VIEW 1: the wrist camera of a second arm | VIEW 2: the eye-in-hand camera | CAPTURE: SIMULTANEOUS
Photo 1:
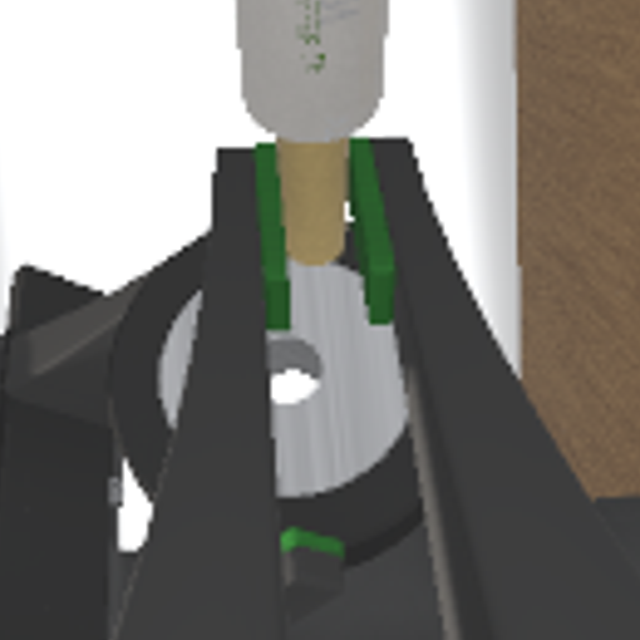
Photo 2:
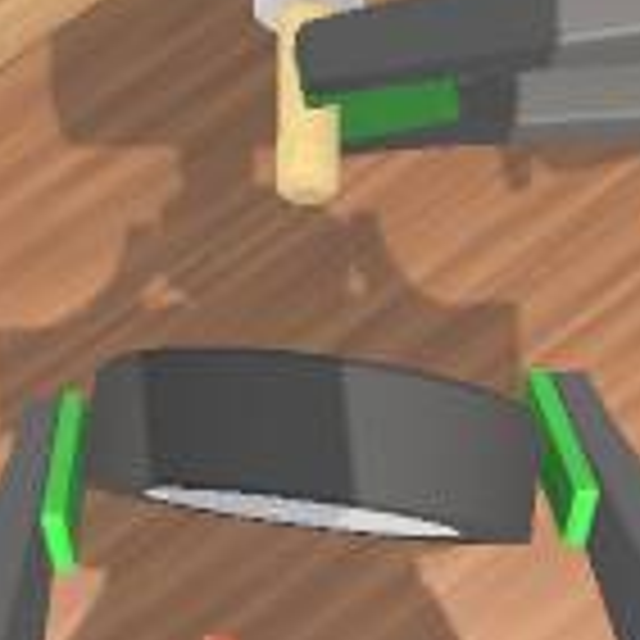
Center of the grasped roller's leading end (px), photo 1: (287, 368)
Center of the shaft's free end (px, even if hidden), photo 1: (313, 246)
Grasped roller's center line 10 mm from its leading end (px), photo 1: (291, 396)
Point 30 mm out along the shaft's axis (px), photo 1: (314, 377)
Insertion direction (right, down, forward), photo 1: [-0.05, -0.59, -0.81]
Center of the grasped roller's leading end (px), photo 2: (315, 403)
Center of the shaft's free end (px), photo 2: (307, 197)
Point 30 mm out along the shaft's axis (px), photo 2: (306, 447)
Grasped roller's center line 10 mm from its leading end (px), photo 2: (304, 493)
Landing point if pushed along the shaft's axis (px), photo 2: (316, 183)
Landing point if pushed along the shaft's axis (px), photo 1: (281, 254)
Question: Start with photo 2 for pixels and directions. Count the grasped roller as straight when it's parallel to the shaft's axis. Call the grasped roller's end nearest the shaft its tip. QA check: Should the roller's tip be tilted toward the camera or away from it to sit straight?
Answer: The tip should be tilted 2° away from the camera.
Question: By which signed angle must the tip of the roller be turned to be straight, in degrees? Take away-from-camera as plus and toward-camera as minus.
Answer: +2°
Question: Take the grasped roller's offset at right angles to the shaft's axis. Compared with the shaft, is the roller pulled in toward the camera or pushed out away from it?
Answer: Pulled in
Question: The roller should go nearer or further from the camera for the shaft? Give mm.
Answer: Further, 3.6 mm.
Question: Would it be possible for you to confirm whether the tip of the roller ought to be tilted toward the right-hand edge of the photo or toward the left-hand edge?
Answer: It ought to be tilted toward the left-hand edge.
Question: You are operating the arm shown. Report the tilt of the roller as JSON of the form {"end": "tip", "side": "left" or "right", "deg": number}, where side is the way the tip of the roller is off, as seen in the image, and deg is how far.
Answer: {"end": "tip", "side": "right", "deg": 7}
